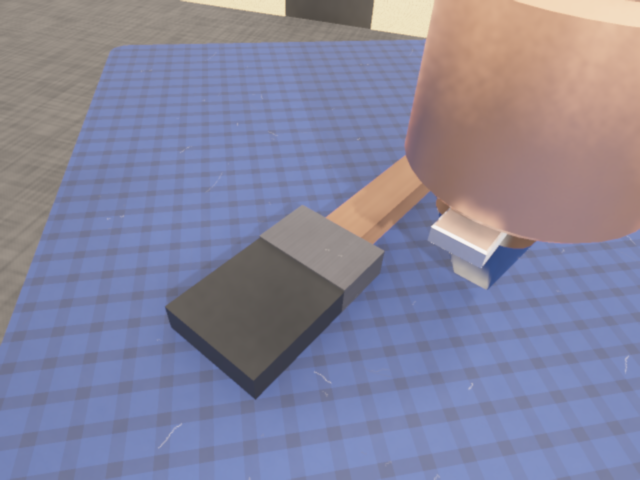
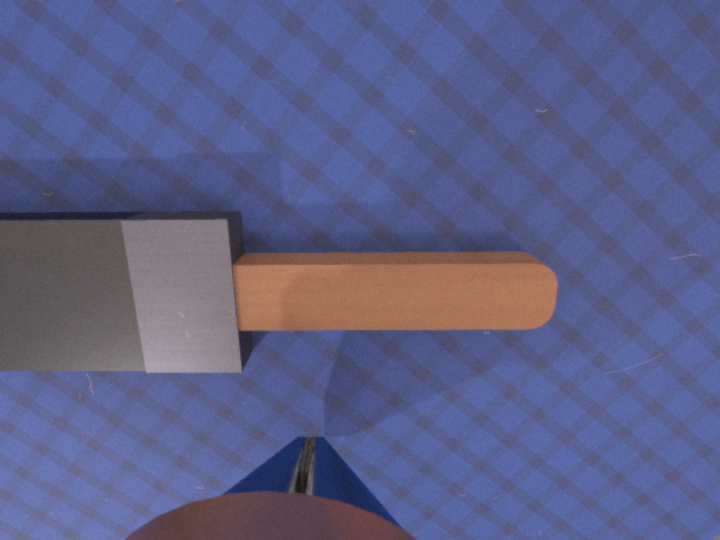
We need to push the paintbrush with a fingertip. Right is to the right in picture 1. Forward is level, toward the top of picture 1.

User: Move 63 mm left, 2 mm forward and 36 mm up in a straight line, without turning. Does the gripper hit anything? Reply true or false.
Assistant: false
